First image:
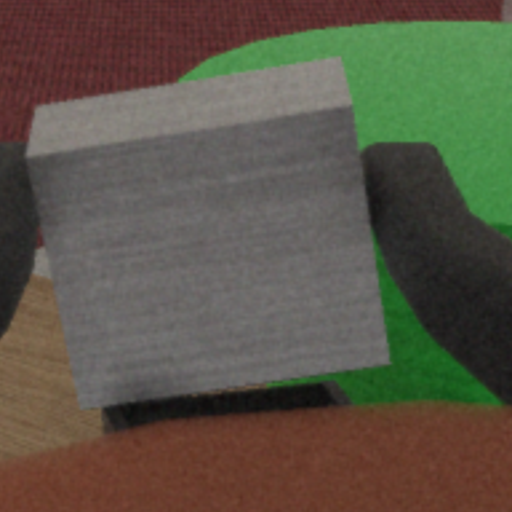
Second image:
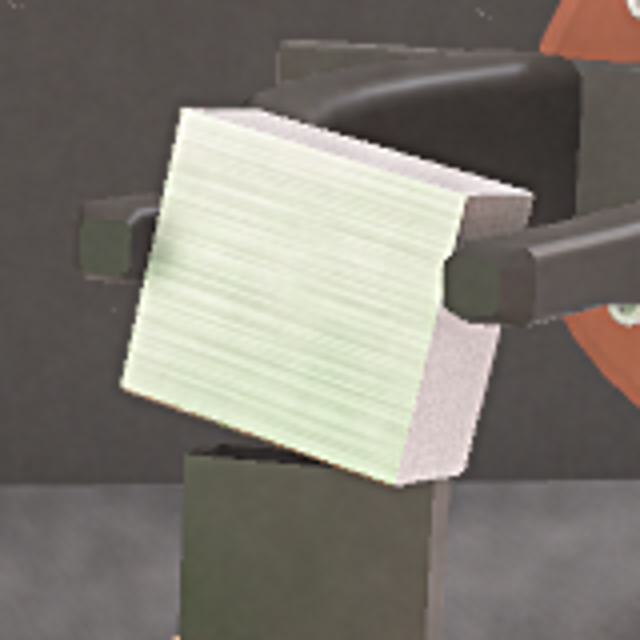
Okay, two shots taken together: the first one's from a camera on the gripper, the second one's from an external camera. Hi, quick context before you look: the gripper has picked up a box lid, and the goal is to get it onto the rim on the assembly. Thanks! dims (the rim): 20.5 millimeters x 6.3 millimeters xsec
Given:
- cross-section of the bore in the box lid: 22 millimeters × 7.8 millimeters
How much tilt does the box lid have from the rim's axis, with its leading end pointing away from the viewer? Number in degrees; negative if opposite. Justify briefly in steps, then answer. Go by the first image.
If it were straight, the box lid would be seen about 65° from end-on
It's seen about 62° from end-on
Its top leans 65 - 62 = 3° toward the viewer, so its leading end points away from the viewer
Answer: 3
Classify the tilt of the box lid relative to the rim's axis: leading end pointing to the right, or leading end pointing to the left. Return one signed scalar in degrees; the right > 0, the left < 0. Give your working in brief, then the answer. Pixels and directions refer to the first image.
Leading end at x=232, y=356
20 mm back along its center line: x=193, y=138
If it were straight, that would be at x=237, y=130
The difference has a component of 44.0 px to the left
At about 12.4 px/mm, that's 44.0 / 12.4 = 3.5 mm
Its top leans asin(3.5 / 20) = 10° that way, so its leading end points to the right
Answer: 10
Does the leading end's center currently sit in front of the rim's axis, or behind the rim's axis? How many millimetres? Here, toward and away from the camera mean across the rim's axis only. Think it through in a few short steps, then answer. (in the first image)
The first image: leading end at x=232, y=356, rim at x=231, y=408
The second image: leading end at x=290, y=432, rim at x=318, y=459
Let g be the gap along the axis, d the offset away from the first image's camera, and s the offset to the right in the first image
s ≈ 0.0 mm
In the first image it looks 4.3 mm out along the axis: 0.9 g + 0.44 d = 4.3
In the second image it looks 2.0 mm out along the axis: 0.98 g - 0.15 d + 0.09 s = 2.0
Solving: g = 2.7 mm, d = 4.3 mm
Answer: 4.3 mm behind
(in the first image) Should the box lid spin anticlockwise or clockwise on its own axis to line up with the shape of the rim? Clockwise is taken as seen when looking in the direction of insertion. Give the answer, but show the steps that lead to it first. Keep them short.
Across its leading end, its midline runs from x=84, y=379 to x=383, y=334
Matched to the rim, that would run from x=87, y=398 to x=373, y=316
So it's rolled about 16° clockwise
Answer: anticlockwise
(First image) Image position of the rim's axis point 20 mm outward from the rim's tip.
x=236, y=179
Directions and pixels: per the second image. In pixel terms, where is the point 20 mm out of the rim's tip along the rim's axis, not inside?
x=329, y=210
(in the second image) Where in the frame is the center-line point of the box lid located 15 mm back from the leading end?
x=334, y=249
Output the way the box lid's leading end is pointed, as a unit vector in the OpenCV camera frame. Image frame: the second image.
[-0.21, 0.94, 0.27]
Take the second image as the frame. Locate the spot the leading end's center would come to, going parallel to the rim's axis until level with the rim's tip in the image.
x=289, y=466
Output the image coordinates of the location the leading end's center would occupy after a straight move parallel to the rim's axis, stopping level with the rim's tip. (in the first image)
x=232, y=386
